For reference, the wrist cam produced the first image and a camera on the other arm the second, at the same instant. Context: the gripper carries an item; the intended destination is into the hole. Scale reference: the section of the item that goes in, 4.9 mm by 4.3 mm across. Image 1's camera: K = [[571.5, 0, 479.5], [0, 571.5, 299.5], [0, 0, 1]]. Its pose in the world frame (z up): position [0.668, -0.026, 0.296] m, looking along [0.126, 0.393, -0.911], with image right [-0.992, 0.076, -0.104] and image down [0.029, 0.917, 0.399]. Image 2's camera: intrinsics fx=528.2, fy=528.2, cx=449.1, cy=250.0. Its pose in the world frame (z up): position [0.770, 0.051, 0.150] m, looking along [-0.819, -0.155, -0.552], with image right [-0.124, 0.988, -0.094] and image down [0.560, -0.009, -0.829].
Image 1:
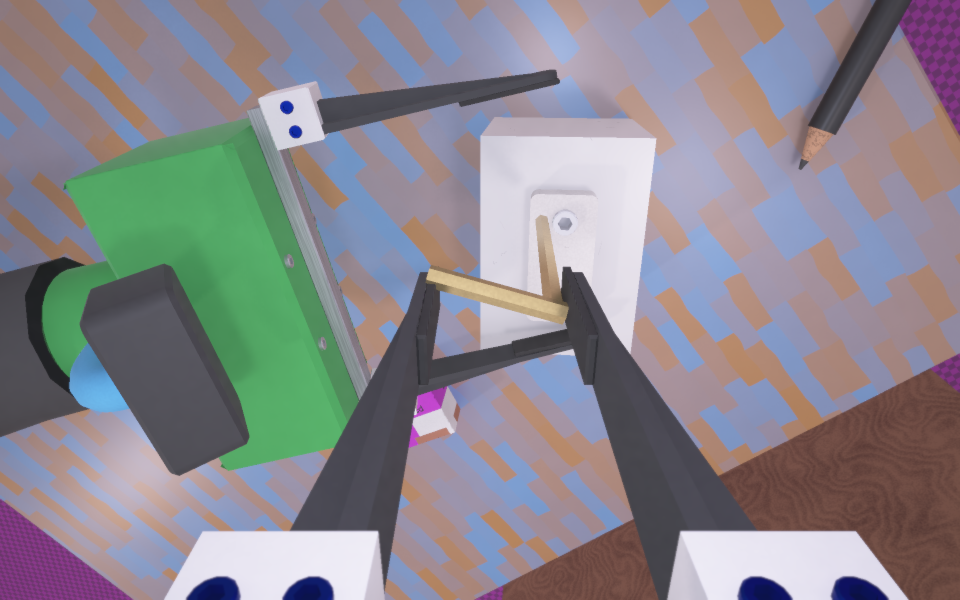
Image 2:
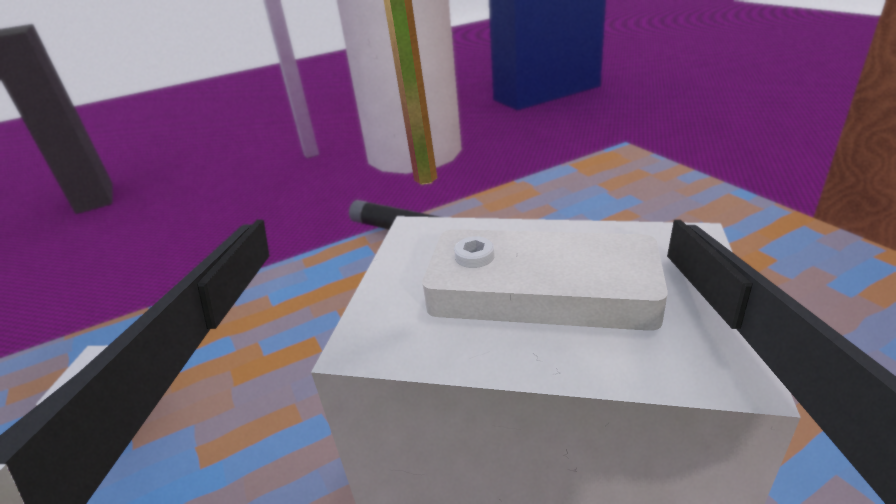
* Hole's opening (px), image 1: (565, 224)
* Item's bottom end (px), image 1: (541, 221)
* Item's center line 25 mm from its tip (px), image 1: (544, 240)
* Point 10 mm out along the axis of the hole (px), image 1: (566, 231)
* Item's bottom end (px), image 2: (426, 180)
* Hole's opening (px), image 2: (473, 246)
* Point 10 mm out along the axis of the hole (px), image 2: (470, 210)
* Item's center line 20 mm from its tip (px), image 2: (410, 84)
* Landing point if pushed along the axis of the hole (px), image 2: (437, 266)
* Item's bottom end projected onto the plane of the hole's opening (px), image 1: (542, 205)
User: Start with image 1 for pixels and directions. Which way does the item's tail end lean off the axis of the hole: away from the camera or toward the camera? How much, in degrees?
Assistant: 1.8° toward
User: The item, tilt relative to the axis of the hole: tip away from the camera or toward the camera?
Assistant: Away
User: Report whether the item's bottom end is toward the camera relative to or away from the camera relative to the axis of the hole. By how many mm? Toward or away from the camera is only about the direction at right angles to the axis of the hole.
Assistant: 8 mm toward
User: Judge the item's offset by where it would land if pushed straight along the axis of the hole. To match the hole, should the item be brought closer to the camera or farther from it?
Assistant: Farther
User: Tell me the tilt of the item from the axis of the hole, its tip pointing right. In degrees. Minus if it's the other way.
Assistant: -2.3
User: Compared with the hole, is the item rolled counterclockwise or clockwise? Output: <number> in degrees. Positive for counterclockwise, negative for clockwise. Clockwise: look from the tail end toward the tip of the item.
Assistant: -14.9
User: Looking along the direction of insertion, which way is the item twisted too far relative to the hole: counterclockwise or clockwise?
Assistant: clockwise
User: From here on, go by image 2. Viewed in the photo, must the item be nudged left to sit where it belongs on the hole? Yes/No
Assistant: No
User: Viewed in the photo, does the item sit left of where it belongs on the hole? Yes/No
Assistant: Yes
